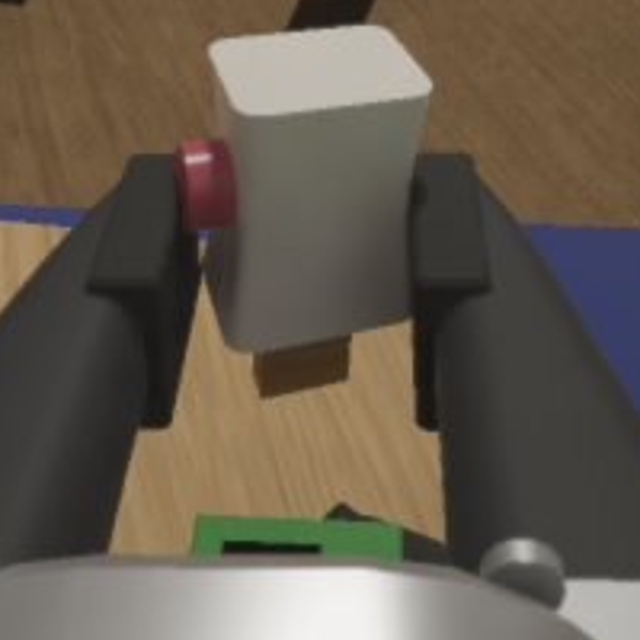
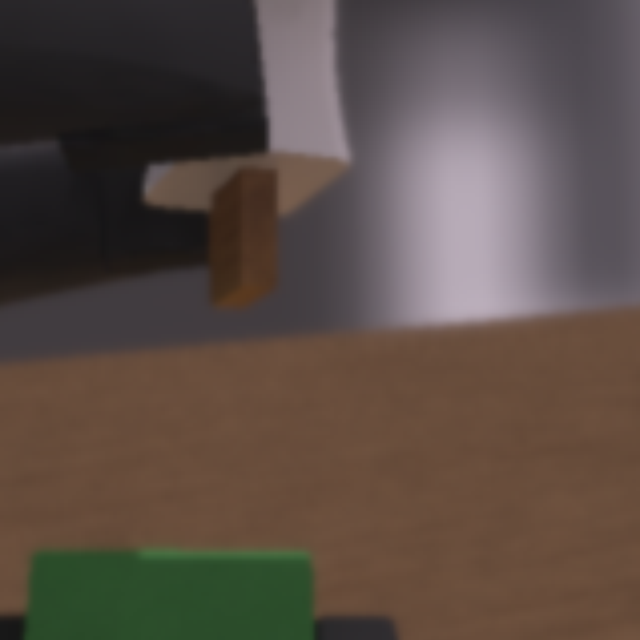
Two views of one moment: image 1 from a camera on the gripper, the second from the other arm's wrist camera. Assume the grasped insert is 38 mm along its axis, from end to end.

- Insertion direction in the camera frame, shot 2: [-0.01, 0.91, -0.42]

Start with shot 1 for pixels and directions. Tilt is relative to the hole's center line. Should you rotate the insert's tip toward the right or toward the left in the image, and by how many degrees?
Toward the right, 2°

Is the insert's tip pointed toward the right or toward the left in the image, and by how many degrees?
Toward the left, 2°
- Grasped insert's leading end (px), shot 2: [242, 297]
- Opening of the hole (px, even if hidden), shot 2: [241, 562]
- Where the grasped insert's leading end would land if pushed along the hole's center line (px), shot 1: [295, 562]
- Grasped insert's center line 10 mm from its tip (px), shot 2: [242, 200]
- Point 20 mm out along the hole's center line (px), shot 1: [273, 412]
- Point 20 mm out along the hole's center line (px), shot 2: [242, 347]
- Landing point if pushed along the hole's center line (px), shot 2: [242, 560]

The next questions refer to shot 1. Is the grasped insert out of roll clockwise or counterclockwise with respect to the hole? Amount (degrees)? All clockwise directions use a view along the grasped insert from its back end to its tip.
Counterclockwise, 21 degrees
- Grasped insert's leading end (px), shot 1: [300, 378]
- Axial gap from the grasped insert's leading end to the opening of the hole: 24 mm

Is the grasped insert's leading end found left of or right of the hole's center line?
Right
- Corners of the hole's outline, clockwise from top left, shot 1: [222, 539], [321, 544], [319, 585], [216, 581]

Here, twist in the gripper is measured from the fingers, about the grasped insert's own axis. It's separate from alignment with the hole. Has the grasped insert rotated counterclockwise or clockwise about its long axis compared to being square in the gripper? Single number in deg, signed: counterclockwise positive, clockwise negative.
21
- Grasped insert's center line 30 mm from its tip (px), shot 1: [314, 134]
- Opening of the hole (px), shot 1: [270, 562]
